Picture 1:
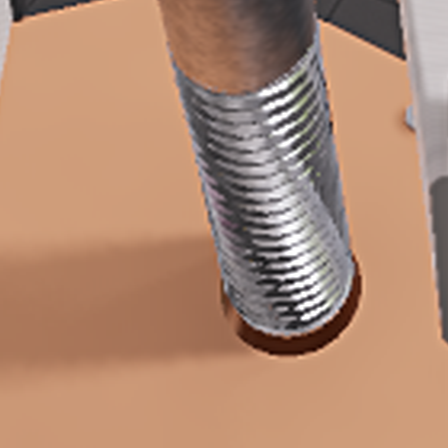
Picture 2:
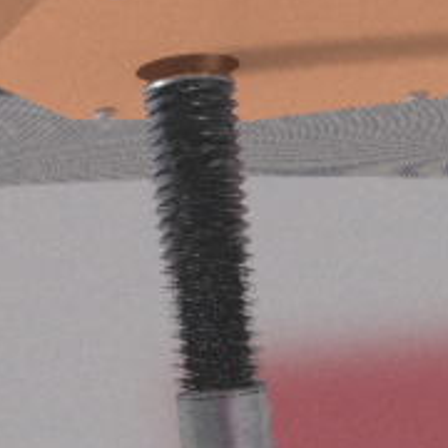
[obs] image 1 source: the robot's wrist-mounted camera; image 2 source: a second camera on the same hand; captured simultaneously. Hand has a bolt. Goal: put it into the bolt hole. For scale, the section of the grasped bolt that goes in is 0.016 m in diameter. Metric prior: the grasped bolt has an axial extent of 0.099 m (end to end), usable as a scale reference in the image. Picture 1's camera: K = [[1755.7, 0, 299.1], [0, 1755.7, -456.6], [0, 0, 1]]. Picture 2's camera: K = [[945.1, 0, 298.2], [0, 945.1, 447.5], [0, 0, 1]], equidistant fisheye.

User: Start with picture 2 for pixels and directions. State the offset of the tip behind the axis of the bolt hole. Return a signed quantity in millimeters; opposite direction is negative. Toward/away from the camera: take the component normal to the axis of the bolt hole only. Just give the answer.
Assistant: -0.1
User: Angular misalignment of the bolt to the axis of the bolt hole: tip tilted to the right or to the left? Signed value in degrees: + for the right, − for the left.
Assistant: 0
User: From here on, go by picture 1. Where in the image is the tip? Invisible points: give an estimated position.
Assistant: [289, 276]
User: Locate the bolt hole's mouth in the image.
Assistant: [290, 286]
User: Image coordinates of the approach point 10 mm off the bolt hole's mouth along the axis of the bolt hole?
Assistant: [283, 244]
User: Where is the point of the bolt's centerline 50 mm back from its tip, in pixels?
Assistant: [243, 36]
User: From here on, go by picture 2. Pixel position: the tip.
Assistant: [188, 83]
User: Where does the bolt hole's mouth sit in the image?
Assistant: [187, 68]
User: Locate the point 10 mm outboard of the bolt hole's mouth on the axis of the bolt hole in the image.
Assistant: [193, 126]
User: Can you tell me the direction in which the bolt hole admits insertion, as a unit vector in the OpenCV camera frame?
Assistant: [-0.10, -0.99, -0.14]
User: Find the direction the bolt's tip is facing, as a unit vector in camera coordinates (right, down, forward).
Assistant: [-0.11, -0.98, -0.14]
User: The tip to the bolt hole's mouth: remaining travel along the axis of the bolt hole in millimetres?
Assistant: 2.6 mm
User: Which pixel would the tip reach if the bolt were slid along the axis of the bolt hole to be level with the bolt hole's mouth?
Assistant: [187, 68]
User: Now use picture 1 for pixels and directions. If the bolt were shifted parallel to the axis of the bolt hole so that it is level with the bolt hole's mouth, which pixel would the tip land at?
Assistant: [291, 286]
